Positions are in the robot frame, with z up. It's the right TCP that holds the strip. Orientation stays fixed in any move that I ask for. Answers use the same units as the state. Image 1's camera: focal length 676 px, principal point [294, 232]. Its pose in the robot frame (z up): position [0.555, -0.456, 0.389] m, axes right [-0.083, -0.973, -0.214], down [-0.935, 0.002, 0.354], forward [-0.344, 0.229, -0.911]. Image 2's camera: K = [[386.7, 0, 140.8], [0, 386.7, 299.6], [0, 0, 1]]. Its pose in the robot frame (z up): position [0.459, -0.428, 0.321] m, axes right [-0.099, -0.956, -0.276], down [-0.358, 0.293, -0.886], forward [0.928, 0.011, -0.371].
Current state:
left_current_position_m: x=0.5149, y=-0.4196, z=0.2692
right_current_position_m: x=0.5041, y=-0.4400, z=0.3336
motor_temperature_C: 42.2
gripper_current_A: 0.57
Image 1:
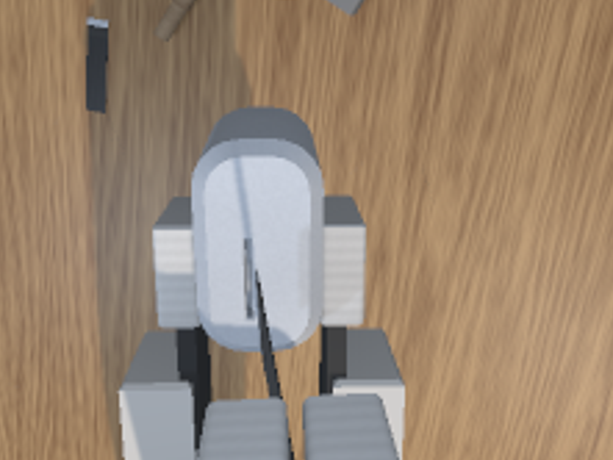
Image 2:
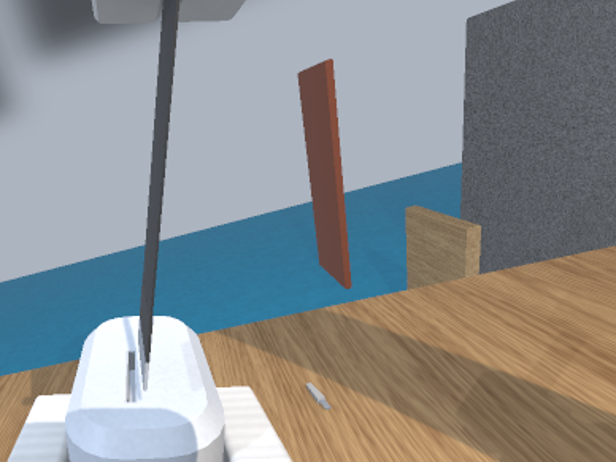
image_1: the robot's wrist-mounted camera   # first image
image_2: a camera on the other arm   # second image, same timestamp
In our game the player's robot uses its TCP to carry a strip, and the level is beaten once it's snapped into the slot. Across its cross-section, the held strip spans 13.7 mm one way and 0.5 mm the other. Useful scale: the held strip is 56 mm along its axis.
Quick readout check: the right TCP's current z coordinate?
0.3336 m
